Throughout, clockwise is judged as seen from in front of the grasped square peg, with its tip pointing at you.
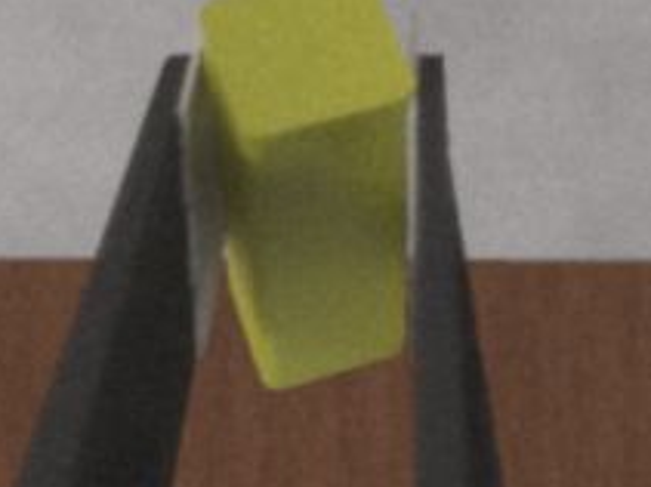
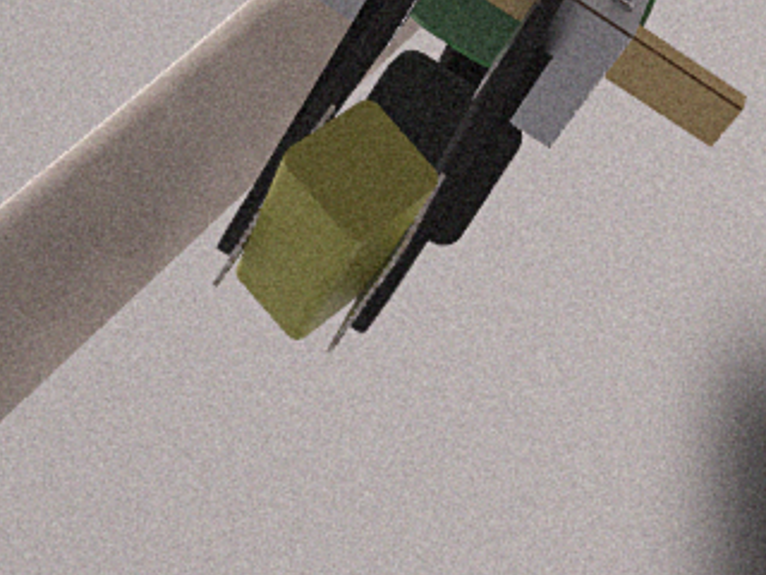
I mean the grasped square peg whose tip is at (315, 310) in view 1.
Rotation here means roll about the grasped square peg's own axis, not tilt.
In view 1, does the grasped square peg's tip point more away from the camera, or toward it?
Away
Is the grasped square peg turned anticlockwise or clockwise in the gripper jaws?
Clockwise
